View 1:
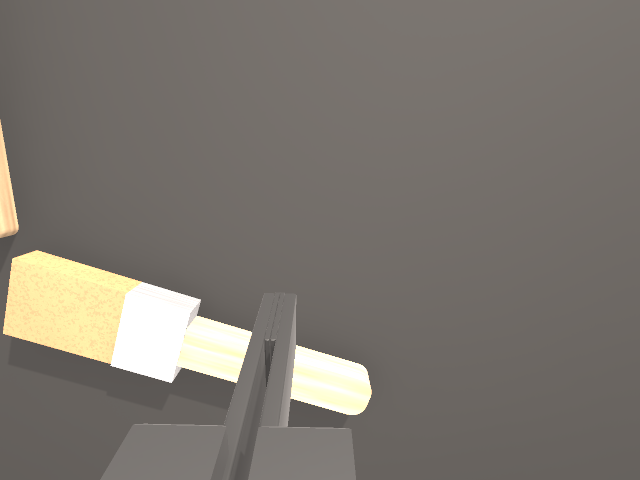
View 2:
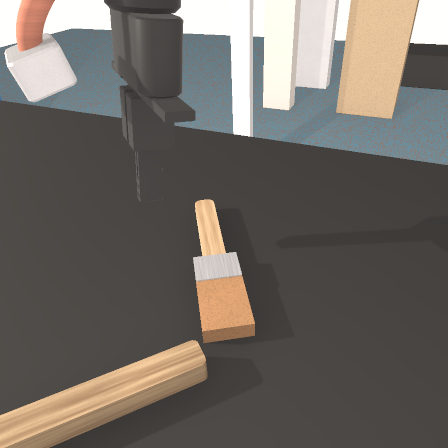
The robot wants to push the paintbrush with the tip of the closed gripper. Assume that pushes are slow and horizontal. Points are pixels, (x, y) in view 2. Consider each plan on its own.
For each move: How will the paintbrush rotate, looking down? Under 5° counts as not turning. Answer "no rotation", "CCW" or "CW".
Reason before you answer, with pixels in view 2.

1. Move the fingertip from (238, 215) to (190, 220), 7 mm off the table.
Center of mass: (215, 263)
Looking along the push, its line passes 61 mm right of the center of mass.
Pushing on the right turns it counterclockwise.
Answer: CCW

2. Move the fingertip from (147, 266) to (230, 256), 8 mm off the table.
Center of mass: (215, 263)
Looking along the push, its line passes 5 mm left of the center of mass.
Pushing on the left turns it clockwise.
Answer: CW
